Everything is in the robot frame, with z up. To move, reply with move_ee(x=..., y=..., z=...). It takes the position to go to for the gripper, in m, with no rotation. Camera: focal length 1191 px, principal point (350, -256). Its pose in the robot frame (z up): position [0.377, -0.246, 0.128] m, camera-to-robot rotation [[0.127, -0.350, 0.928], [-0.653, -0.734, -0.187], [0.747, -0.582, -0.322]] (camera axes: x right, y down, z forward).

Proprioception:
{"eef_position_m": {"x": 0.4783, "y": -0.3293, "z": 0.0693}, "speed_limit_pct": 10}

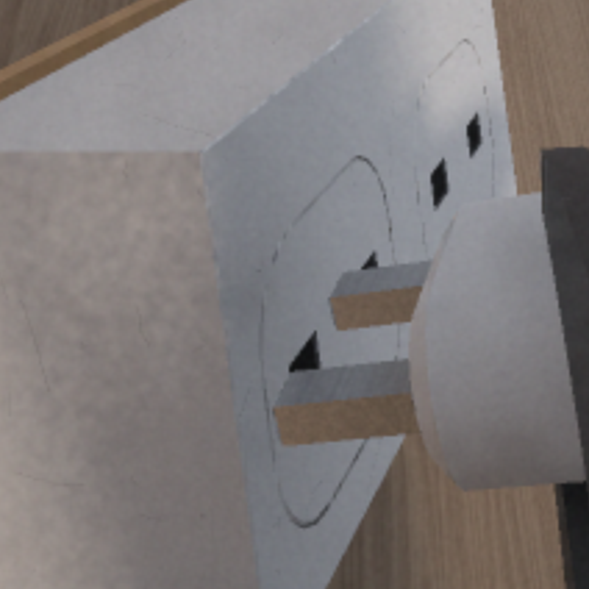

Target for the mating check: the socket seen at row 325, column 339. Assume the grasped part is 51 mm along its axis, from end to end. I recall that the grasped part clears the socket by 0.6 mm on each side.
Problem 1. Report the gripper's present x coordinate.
0.4783 m
